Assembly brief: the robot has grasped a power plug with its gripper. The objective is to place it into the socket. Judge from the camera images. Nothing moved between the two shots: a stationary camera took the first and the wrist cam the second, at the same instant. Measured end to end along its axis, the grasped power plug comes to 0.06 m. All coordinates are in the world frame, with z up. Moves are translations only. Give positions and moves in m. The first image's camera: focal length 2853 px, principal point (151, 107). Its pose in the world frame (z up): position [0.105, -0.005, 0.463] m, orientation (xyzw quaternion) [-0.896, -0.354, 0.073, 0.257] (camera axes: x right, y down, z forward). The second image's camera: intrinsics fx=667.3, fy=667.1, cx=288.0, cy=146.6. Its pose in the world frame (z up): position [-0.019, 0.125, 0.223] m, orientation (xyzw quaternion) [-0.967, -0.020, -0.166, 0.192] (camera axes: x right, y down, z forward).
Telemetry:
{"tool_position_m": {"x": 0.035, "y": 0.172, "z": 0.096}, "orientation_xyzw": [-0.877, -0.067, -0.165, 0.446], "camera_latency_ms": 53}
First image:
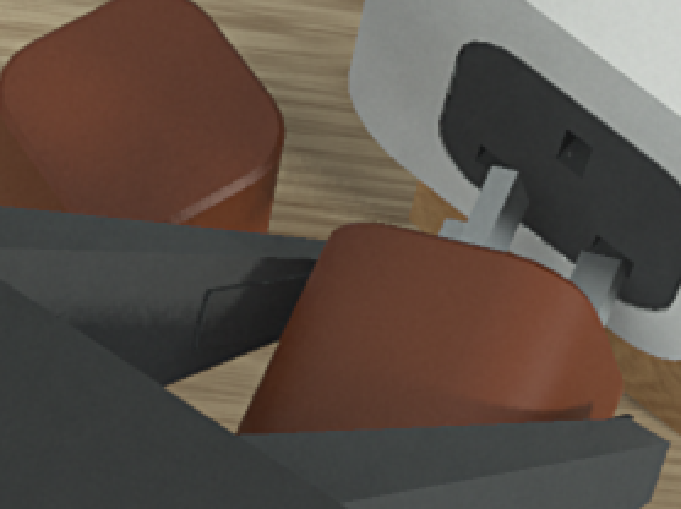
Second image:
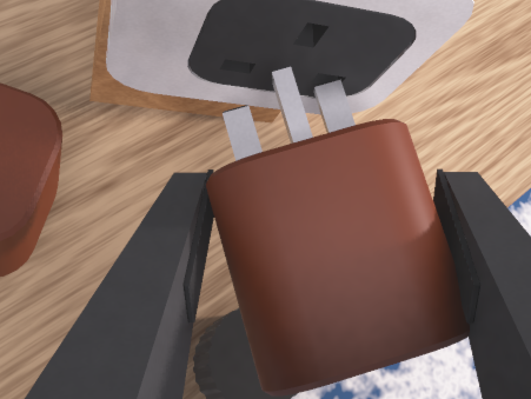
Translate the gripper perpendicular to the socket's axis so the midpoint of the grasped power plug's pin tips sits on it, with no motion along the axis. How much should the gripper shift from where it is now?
{"x": 0.002, "y": 0.000, "z": 0.005}
